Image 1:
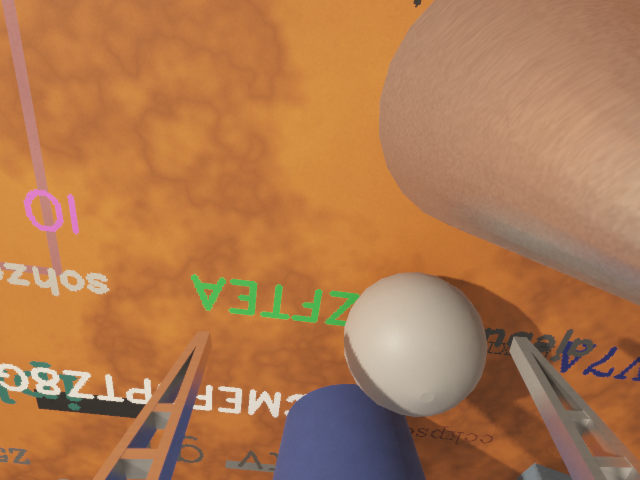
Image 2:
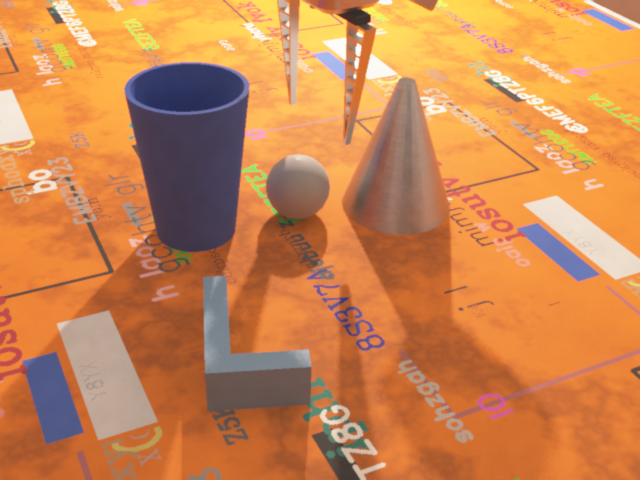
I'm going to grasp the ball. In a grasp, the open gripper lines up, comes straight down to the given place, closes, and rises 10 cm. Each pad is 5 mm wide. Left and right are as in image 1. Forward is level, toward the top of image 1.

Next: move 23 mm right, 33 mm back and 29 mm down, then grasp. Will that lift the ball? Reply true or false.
true

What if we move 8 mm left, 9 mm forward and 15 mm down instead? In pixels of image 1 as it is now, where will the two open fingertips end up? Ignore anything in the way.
(189, 273) and (466, 278)

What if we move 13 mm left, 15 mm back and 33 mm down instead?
(200, 305) and (424, 308)
